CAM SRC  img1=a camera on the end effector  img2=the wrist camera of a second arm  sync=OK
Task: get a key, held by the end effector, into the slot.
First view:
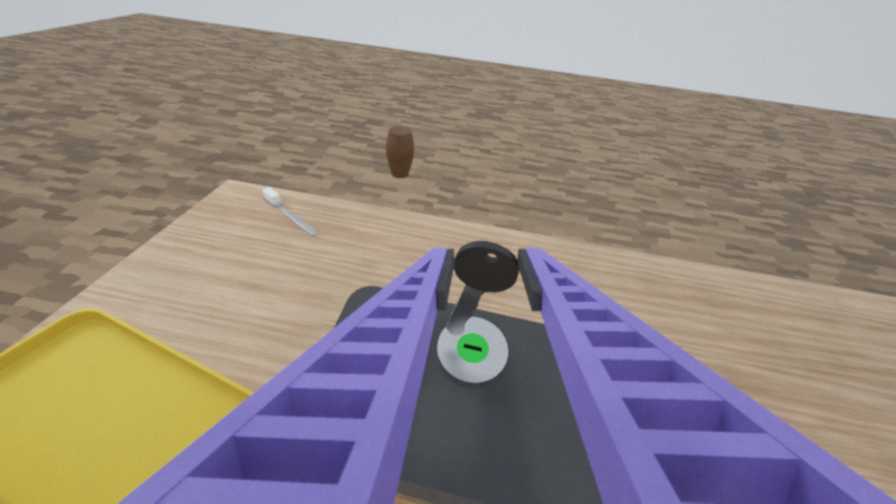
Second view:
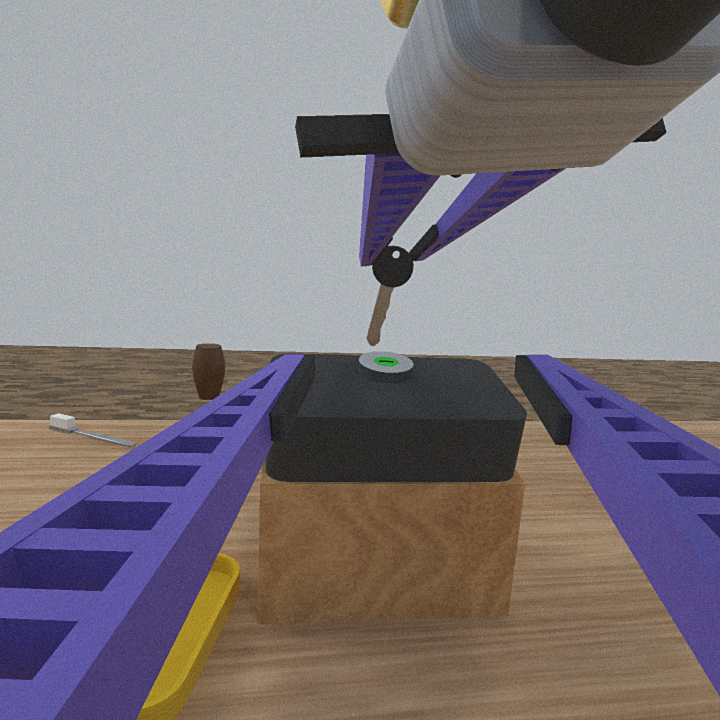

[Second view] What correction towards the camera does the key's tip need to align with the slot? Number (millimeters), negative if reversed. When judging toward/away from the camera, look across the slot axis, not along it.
-1.7

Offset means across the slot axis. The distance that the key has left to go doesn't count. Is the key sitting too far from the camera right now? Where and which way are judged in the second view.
No

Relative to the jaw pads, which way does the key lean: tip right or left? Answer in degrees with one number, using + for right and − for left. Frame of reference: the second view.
-16.8

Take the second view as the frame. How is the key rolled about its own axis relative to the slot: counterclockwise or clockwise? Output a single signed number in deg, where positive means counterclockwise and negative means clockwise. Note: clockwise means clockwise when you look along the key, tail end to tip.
-1.8

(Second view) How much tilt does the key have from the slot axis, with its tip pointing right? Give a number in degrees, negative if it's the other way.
-9.4

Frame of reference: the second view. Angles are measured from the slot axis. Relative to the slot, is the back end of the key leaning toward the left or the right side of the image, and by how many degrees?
Toward the right side, 9.4 degrees

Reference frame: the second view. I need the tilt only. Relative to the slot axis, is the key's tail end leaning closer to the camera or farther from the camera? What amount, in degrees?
farther, 5.3°

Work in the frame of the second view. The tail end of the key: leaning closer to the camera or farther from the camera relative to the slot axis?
farther

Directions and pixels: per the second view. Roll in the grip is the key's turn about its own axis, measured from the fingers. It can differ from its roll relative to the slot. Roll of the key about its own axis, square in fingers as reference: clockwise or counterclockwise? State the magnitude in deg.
clockwise, 11.7°
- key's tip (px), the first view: (453, 332)
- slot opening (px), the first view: (472, 347)
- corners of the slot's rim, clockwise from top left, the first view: (464, 343), (482, 347), (481, 352), (463, 347)
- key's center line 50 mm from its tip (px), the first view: (492, 253)
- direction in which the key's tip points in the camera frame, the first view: [-0.23, 0.64, 0.73]
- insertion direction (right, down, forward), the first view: [-0.05, 0.64, 0.76]
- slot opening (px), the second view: (386, 361)
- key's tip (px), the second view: (371, 345)
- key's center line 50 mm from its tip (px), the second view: (396, 253)
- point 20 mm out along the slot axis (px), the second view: (389, 326)
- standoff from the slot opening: 9.1 mm
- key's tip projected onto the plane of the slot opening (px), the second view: (370, 361)
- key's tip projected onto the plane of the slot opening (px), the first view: (452, 343)
